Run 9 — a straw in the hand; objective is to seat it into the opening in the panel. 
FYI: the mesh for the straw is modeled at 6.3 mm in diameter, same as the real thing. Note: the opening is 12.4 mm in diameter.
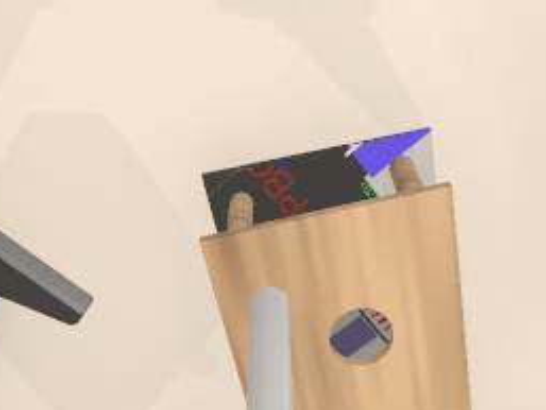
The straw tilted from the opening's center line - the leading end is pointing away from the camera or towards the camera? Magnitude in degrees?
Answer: away, 0.3°
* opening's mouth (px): [361, 337]
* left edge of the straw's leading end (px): [251, 306]
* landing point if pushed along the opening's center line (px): [269, 262]
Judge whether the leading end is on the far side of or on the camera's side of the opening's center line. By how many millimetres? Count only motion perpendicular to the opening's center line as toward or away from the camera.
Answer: camera's side, 17 mm
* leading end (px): [269, 303]
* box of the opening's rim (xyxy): [329, 308, 393, 365]
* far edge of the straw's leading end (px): [272, 321]
